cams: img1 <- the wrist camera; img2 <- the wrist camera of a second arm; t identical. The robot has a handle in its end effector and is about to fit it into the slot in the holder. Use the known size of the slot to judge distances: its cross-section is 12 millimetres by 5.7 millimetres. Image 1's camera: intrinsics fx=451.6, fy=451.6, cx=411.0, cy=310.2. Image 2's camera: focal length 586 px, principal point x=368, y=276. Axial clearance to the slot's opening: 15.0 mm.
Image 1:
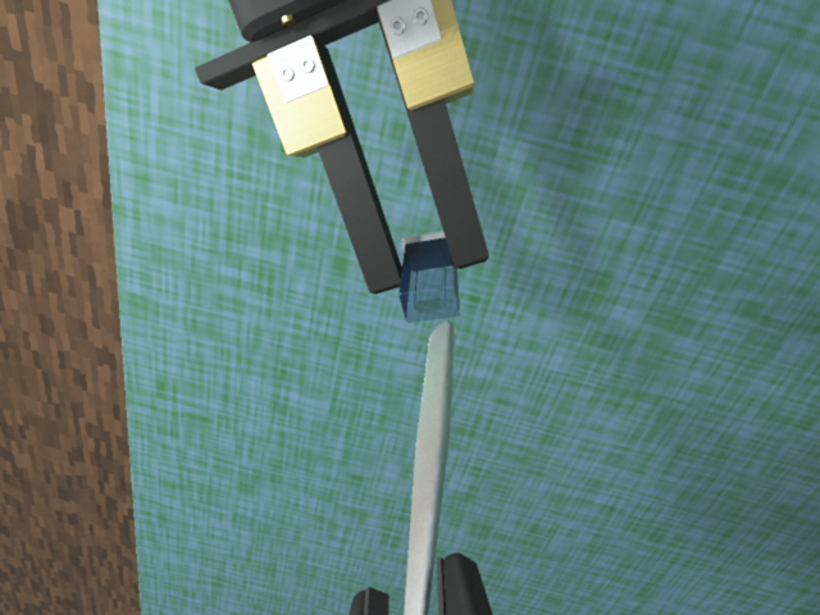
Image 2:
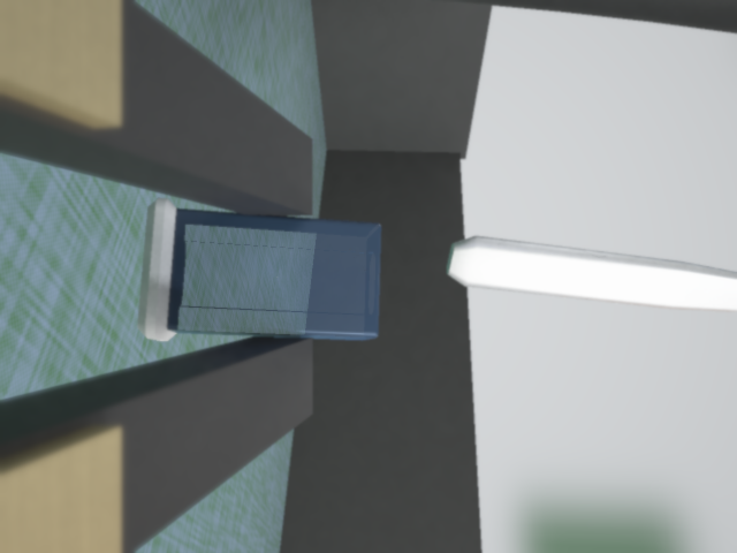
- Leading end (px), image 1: x=443, y=325
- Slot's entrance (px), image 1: x=429, y=305
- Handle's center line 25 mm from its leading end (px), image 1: x=438, y=378
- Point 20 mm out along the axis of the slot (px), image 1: x=428, y=341
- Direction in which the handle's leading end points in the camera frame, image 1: [0.12, -0.61, 0.79]
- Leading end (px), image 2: x=450, y=258
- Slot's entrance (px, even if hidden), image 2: x=372, y=284
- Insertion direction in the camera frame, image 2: [-0.98, -0.06, -0.18]
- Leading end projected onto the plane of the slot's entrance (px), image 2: x=374, y=253
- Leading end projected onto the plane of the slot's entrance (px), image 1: x=443, y=299
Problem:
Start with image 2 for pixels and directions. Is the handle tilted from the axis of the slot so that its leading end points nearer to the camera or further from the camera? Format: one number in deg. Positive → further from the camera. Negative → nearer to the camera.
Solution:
2.5
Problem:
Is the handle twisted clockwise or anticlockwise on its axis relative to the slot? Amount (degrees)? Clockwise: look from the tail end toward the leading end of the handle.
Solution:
Anticlockwise, 31.7°
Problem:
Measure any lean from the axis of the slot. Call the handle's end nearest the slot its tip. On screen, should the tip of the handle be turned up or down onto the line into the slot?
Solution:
down
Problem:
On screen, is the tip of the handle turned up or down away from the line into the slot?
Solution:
up
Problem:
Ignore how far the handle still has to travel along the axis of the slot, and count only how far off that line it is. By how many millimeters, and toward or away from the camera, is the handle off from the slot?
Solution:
1.1 mm toward the camera.
